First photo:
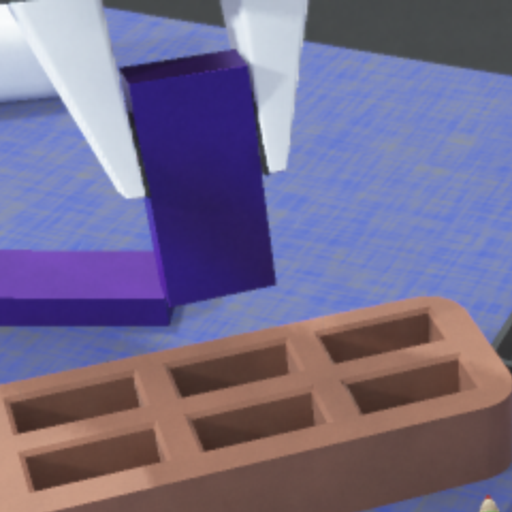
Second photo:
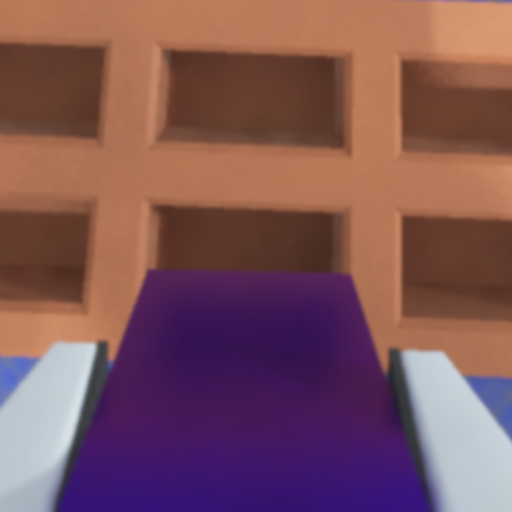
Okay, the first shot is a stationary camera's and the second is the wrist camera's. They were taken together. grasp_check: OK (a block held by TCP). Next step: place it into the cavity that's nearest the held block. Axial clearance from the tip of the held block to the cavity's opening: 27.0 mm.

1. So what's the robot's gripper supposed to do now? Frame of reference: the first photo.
It's lined up and straight, so push it straight in.

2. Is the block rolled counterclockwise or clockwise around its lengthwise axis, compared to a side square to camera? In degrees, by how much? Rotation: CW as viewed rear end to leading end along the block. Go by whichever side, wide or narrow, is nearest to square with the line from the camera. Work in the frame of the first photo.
counterclockwise, 10 deg
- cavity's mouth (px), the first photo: (234, 366)
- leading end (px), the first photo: (219, 287)
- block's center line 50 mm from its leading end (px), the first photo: (190, 112)
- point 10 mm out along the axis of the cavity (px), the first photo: (229, 337)
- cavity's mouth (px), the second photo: (244, 260)
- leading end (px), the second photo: (248, 313)
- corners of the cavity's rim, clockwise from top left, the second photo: (148, 206), (343, 214), (342, 317), (141, 308)
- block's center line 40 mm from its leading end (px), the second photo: (245, 474)
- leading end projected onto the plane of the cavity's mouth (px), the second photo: (249, 257)
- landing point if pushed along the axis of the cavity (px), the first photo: (231, 368)
